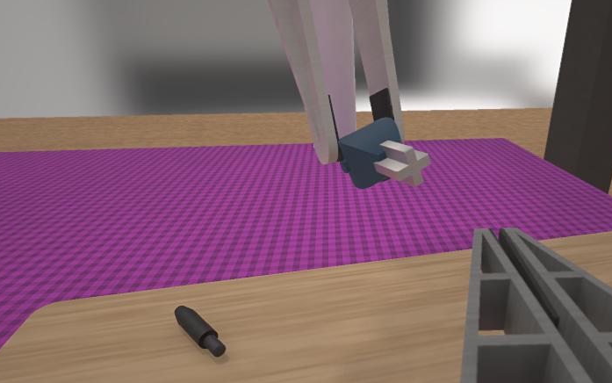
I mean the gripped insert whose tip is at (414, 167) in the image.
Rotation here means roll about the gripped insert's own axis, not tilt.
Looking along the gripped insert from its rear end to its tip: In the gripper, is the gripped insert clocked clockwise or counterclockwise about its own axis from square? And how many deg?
16° clockwise

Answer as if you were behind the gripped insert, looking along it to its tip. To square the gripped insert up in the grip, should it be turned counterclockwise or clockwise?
Counterclockwise

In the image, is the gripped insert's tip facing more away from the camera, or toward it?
Toward
